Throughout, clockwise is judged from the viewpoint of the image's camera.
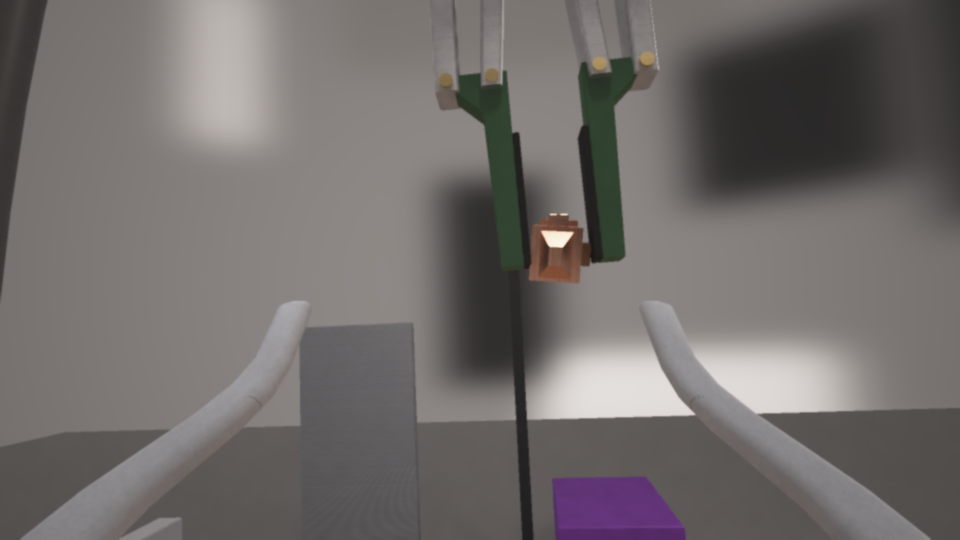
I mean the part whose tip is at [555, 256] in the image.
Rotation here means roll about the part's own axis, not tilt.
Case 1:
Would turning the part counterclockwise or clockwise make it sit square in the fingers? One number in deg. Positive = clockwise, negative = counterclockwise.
-8
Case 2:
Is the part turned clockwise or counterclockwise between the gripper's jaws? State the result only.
Clockwise
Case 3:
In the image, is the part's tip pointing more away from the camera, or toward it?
Toward
